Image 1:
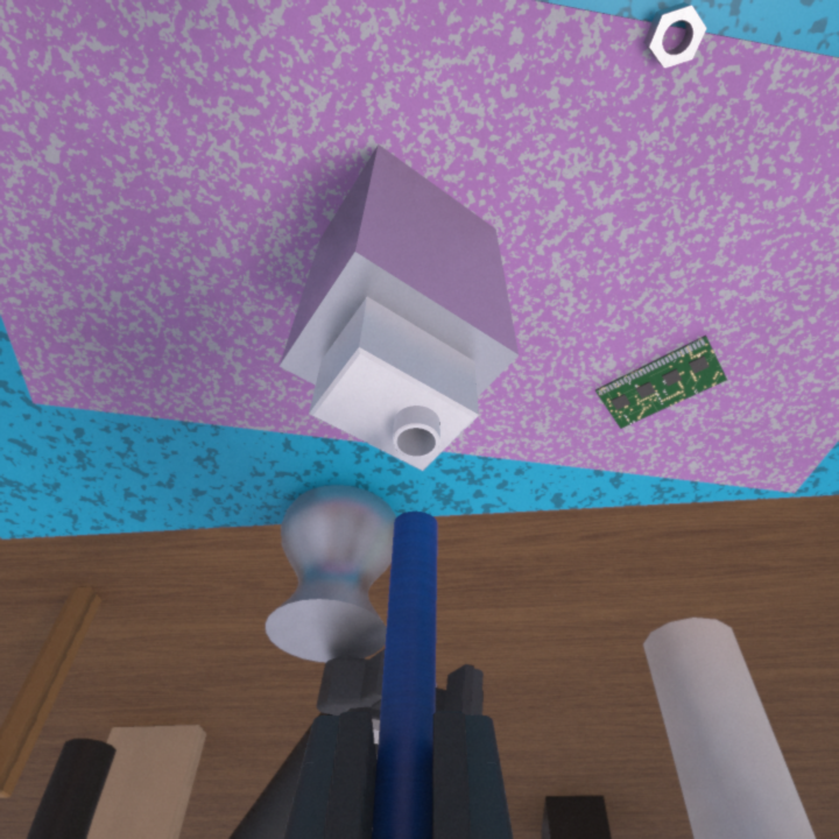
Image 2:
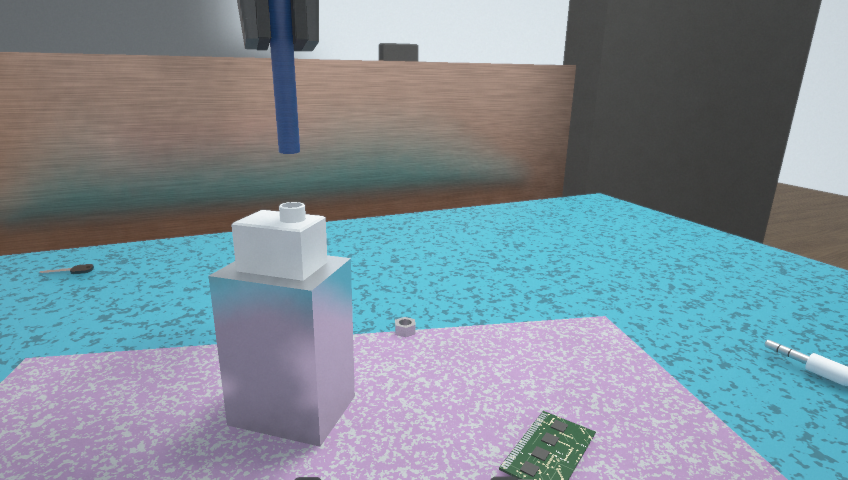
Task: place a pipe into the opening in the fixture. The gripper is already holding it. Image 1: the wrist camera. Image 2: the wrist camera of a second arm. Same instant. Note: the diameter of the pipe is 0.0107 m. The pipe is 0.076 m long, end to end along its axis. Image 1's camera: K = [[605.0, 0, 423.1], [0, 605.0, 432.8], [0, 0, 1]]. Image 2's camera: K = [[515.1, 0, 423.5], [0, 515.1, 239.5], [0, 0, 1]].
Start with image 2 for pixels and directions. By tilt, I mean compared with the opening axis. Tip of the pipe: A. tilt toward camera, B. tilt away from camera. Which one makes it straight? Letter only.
A

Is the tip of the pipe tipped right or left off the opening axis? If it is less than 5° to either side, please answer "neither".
neither
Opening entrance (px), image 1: x=416, y=442
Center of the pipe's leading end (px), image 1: x=415, y=523
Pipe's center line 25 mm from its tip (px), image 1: x=411, y=620
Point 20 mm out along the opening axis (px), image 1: x=414, y=495
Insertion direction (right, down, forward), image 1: [0.01, -0.67, 0.74]
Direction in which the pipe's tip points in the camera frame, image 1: [0.03, -0.73, 0.68]
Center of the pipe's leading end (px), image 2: x=289, y=151
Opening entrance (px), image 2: x=291, y=205
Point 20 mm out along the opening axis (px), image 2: x=289, y=167
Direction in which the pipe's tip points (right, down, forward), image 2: [-0.03, 0.91, 0.40]
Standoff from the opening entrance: 28.6 mm
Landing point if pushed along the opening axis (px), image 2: x=293, y=205
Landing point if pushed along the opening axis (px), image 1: x=418, y=444

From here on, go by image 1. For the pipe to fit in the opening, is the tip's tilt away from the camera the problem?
No

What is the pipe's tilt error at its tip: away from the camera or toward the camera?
The tip is off by 5° toward the camera.
